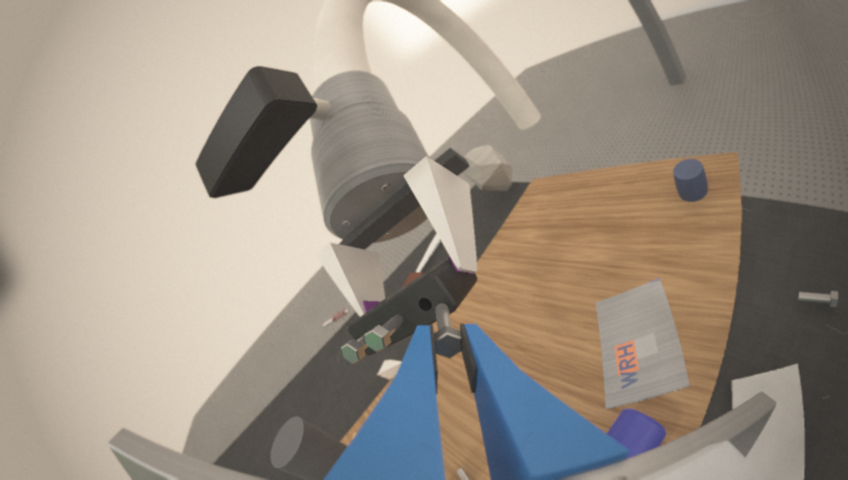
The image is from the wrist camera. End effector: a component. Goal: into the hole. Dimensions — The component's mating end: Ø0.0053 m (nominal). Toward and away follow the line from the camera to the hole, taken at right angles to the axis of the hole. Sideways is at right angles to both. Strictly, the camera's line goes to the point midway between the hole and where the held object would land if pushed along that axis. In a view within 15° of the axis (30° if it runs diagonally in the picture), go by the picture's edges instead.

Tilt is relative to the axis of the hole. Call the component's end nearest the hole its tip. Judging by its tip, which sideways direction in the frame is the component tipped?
Left

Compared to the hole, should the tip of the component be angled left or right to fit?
Right.

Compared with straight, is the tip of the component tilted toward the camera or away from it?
The tip is tilted 16° away from the camera.

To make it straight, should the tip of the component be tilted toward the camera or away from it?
The tip should be tilted 16° toward the camera.

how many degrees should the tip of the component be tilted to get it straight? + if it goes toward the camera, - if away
+16°

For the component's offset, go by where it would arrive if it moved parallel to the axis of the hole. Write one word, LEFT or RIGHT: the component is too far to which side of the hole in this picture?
RIGHT

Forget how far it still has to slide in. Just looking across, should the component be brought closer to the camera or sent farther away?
farther away

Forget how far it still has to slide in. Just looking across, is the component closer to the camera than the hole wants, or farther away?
closer
